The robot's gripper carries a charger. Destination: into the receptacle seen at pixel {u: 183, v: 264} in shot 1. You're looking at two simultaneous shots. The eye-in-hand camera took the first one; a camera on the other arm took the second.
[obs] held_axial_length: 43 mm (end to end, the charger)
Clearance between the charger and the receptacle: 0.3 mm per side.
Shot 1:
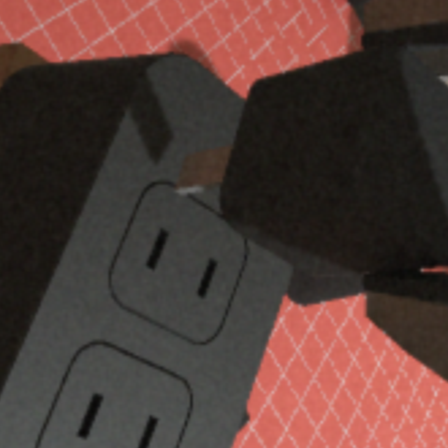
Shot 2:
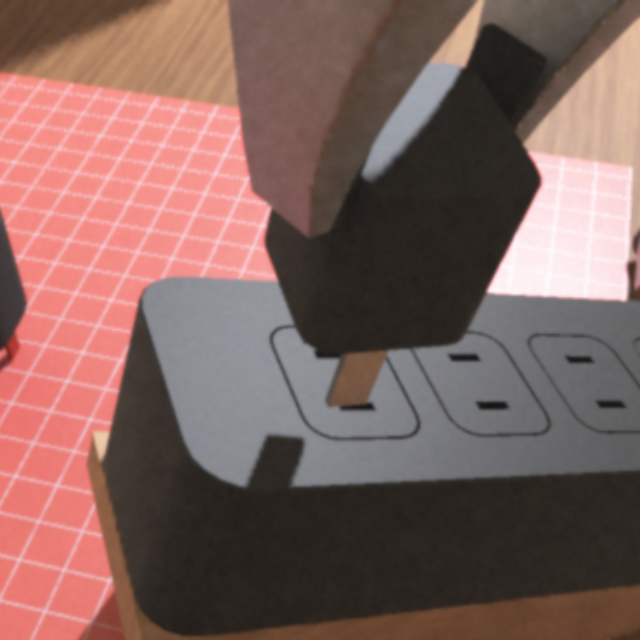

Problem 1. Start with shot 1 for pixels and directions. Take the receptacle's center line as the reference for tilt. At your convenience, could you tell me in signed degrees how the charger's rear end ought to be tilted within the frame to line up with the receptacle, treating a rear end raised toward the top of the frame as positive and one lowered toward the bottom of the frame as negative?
-8.7°
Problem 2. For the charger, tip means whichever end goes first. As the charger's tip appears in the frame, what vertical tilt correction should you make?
Tip tilted up
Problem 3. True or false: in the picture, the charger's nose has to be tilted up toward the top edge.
True
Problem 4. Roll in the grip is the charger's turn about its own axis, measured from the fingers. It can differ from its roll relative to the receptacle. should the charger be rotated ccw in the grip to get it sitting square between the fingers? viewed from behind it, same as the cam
yes
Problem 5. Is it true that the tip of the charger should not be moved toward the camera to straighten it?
No
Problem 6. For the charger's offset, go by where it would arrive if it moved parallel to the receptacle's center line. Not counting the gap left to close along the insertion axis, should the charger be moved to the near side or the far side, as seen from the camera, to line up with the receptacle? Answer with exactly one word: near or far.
far
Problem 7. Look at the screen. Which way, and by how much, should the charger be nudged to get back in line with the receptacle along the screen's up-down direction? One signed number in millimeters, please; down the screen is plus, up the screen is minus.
+12.2 mm
